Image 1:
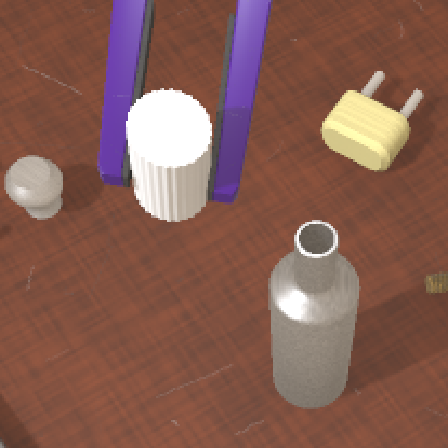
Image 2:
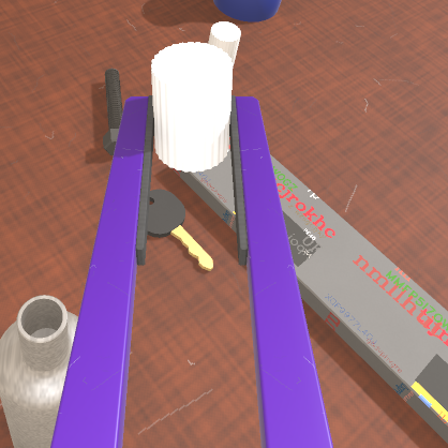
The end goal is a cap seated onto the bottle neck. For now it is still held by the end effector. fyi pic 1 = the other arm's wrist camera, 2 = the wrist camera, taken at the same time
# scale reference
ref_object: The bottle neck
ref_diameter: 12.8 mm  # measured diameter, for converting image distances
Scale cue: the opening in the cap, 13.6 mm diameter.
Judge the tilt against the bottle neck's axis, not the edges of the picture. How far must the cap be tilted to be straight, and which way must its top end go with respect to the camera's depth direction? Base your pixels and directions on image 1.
9 degrees, top end away from the camera

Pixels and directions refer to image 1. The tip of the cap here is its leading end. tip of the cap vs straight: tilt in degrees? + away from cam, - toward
+9°

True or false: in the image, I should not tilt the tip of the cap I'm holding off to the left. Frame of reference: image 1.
True

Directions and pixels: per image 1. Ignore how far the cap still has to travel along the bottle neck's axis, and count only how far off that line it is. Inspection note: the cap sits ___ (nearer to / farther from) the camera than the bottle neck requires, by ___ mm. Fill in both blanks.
Nearer to, 16.6 mm

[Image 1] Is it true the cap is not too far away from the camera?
Yes

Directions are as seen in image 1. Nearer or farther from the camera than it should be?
nearer

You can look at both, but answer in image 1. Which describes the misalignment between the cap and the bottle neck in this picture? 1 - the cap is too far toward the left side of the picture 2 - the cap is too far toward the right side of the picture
1

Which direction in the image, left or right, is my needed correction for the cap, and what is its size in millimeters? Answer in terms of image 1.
Right, 35.9 mm

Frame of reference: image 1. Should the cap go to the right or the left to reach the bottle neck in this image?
The right
